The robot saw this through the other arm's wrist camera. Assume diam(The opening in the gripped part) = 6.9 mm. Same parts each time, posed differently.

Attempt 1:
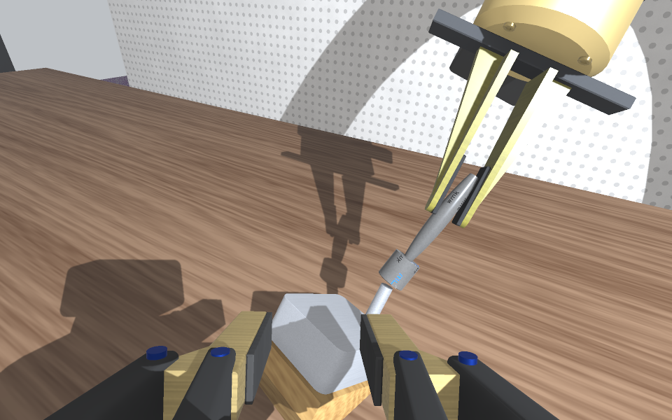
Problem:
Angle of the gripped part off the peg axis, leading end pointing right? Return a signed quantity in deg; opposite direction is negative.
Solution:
-11
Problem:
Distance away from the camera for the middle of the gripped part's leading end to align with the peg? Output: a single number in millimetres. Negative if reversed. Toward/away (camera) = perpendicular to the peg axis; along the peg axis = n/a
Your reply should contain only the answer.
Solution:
-0.1
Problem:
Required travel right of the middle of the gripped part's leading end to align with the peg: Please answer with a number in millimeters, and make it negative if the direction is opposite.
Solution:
0.0

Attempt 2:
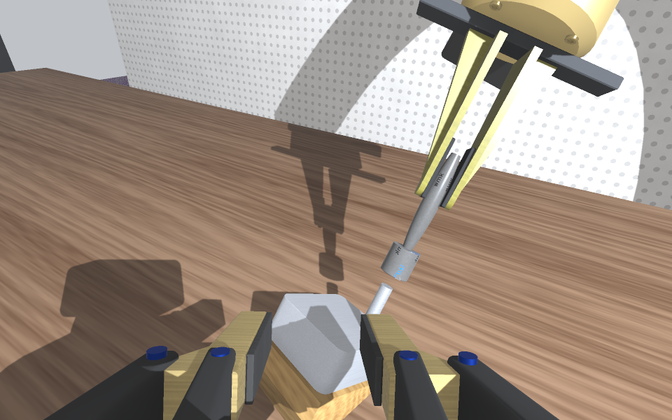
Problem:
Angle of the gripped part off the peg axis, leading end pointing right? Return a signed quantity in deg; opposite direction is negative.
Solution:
0
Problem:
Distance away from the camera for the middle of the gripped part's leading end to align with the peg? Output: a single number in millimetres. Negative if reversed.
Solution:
0.0
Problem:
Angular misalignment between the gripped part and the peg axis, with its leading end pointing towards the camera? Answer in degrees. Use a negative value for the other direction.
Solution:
0
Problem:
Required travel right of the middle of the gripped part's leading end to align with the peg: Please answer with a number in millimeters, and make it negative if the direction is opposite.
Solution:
0.0

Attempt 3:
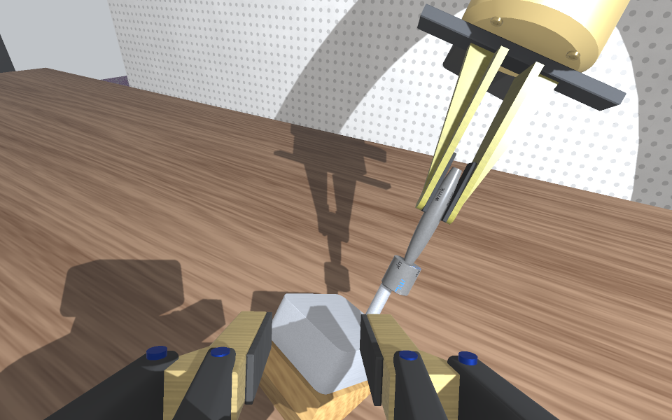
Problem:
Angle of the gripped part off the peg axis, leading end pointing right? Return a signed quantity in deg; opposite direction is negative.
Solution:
0
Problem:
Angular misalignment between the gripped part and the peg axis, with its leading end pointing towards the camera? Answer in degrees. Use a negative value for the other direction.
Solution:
-1
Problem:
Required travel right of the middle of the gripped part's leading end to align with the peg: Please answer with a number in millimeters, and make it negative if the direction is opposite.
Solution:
-3.6

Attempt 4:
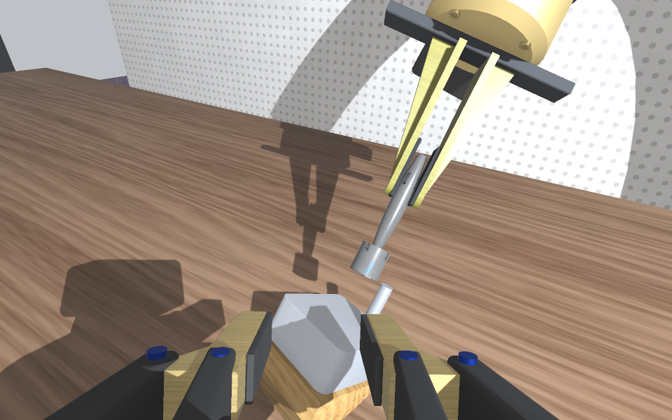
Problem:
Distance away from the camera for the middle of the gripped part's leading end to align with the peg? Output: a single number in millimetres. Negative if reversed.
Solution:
+9.4
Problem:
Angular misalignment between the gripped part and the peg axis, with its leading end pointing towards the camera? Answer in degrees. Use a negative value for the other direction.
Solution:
+12
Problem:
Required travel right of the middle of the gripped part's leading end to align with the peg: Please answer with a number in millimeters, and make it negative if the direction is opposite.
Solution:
+13.0
